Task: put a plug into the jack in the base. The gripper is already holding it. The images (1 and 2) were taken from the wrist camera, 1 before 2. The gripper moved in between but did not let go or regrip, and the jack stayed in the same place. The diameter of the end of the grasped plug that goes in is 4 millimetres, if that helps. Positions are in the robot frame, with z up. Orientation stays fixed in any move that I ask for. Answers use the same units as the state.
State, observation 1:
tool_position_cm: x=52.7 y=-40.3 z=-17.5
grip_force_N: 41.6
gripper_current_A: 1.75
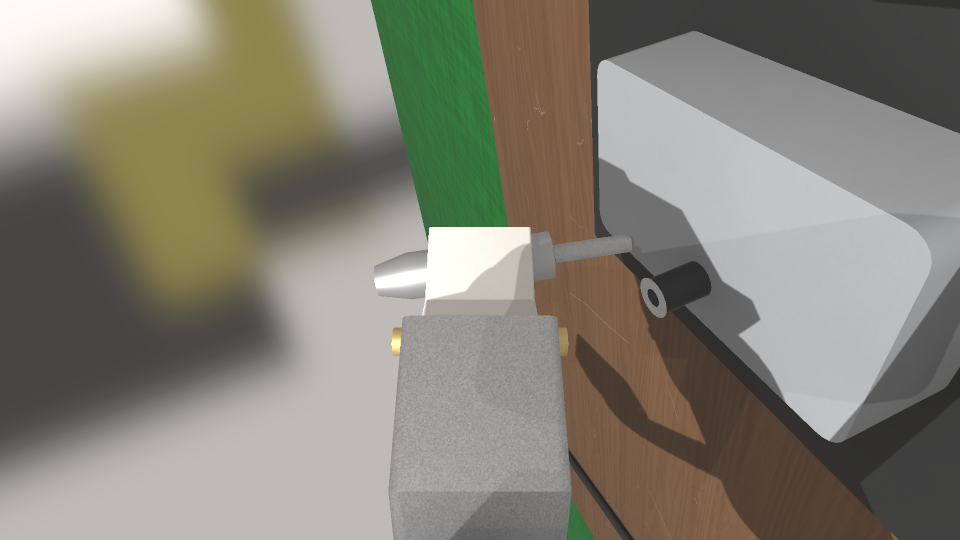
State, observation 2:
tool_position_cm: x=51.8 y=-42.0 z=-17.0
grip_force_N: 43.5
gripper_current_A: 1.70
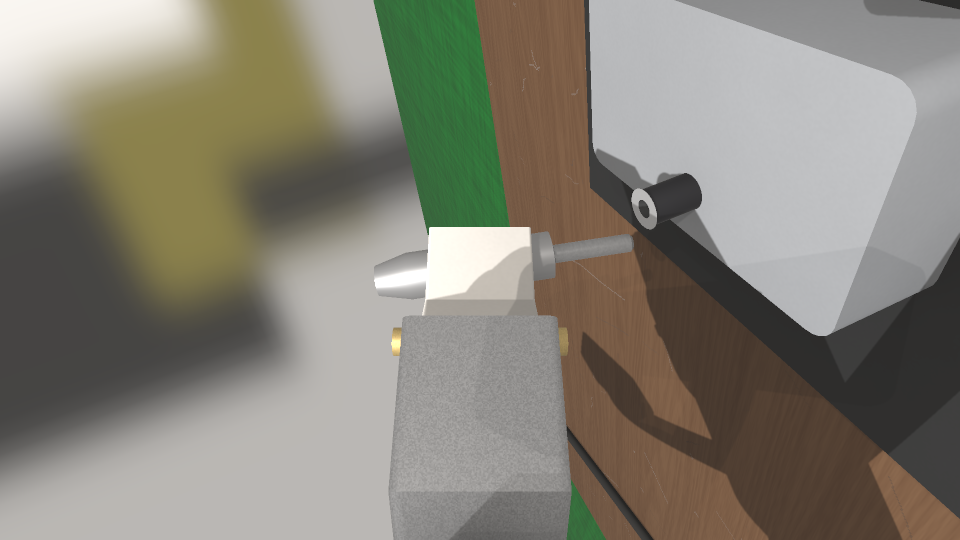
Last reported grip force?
43.5 N
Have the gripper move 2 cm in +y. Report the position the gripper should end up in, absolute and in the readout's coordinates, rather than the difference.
x=51.8 y=-40.0 z=-17.0
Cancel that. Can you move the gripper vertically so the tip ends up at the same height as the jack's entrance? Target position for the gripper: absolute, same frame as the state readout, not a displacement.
x=51.8 y=-42.0 z=-17.7
